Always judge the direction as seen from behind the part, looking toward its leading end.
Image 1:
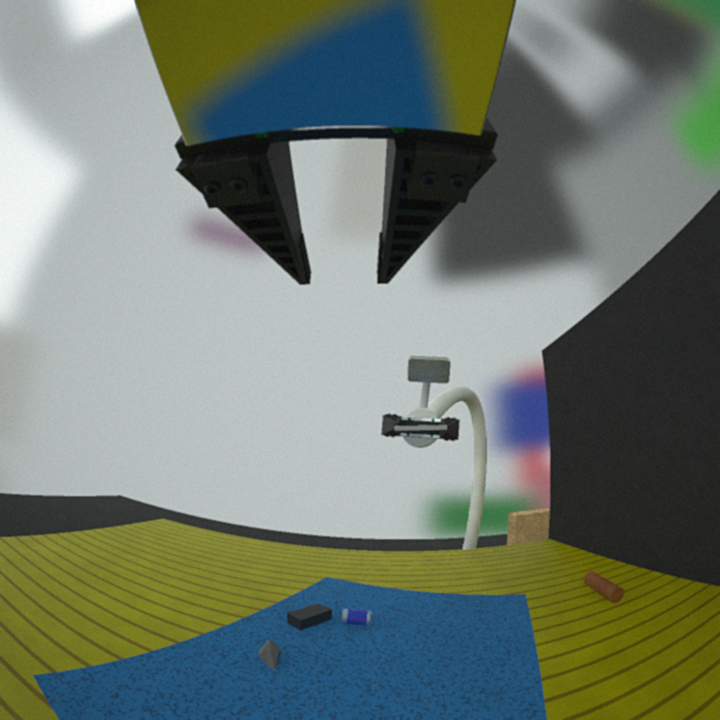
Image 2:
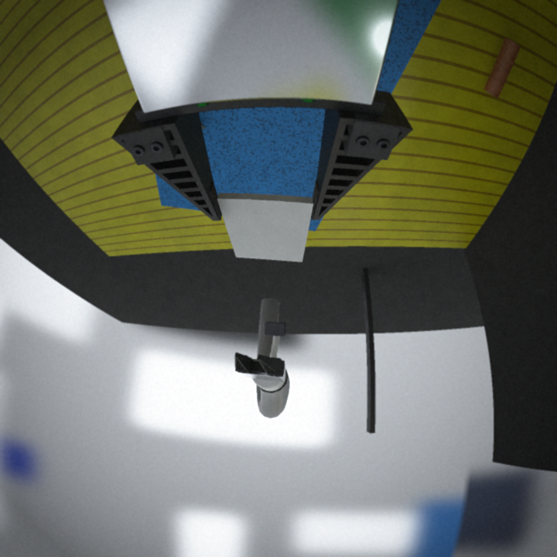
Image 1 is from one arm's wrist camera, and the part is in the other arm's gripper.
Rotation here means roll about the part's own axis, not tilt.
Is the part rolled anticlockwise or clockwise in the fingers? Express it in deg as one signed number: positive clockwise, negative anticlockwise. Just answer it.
5
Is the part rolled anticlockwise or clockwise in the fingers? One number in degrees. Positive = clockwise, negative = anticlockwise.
5
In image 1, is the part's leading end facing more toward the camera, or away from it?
toward
